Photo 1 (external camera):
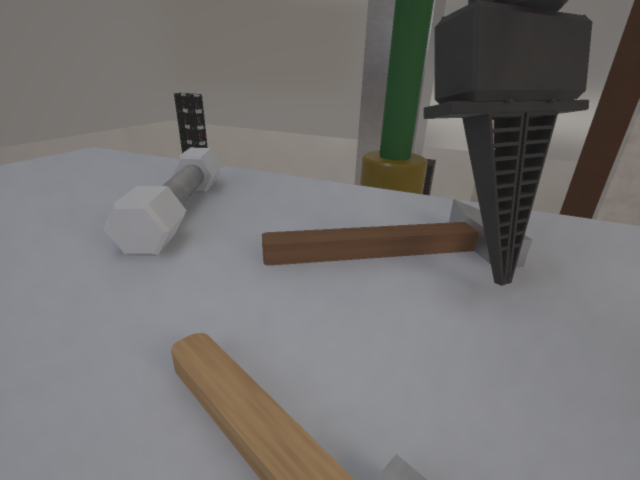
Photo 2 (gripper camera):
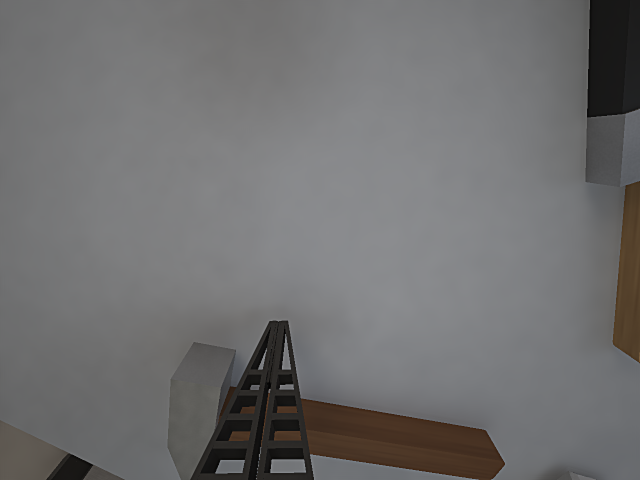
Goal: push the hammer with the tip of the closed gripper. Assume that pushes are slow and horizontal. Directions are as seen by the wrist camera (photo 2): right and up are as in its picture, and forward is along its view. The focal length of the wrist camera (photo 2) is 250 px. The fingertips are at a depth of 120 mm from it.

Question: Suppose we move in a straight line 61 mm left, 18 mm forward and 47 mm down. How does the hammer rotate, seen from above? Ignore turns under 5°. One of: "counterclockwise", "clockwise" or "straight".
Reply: counterclockwise
